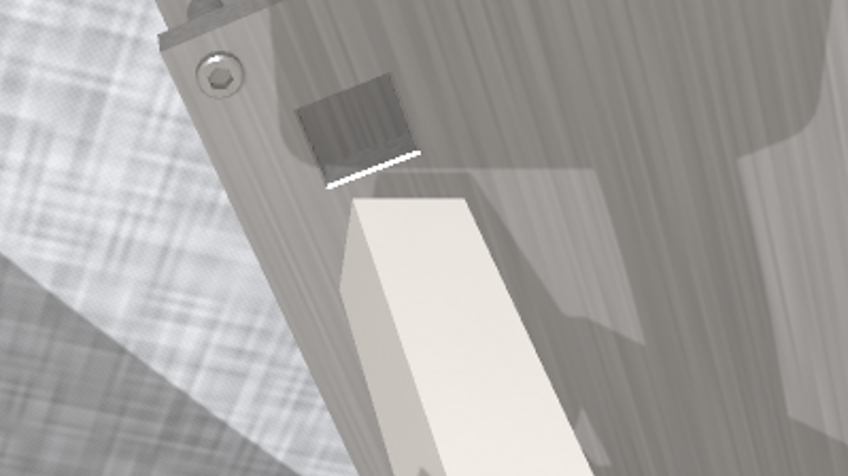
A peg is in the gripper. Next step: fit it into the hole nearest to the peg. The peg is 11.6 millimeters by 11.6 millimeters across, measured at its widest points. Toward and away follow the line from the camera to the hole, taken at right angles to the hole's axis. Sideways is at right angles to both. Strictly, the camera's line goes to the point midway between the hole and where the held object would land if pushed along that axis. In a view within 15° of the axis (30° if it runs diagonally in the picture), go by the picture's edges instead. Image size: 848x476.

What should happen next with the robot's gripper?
Roll the peg 25° counterclockwise, as seen from its back end. Move the peg 2.9 mm away from the camera. Then push it straight in.
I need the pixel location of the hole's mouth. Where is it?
(358, 132)
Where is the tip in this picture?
(399, 241)
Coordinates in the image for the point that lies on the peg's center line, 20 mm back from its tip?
(443, 358)
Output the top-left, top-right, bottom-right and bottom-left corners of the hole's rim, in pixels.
(297, 112), (389, 75), (417, 151), (328, 186)
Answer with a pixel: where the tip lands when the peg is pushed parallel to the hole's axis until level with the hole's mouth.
(351, 113)
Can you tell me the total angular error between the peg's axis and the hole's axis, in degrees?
0
